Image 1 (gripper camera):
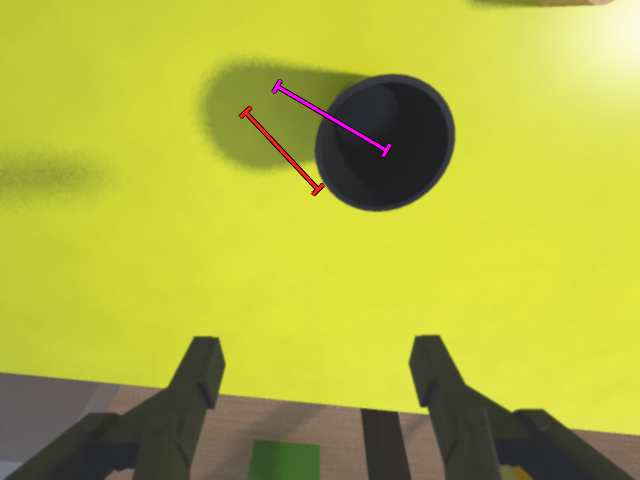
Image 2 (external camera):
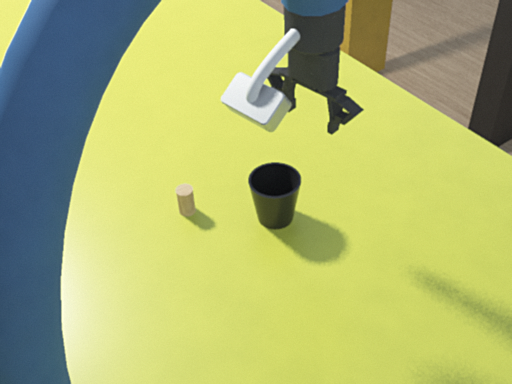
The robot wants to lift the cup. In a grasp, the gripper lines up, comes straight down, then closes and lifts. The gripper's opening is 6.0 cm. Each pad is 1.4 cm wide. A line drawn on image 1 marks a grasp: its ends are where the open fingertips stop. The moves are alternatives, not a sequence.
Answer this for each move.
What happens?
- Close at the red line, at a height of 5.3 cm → The fingers miss it, and close on air.
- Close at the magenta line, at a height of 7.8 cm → The fingers miss it, and close on air.
